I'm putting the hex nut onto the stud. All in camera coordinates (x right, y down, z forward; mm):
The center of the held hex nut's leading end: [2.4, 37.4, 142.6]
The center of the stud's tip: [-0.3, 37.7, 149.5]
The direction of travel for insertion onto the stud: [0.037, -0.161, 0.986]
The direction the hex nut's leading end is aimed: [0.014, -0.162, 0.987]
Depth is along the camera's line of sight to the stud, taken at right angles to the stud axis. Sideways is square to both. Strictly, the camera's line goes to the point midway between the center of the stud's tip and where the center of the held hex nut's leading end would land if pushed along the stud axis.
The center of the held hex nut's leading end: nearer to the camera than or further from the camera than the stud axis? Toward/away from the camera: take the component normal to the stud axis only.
nearer

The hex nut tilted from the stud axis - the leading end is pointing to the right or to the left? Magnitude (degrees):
left, 1.3°

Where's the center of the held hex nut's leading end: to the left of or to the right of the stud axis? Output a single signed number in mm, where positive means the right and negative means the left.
2.8
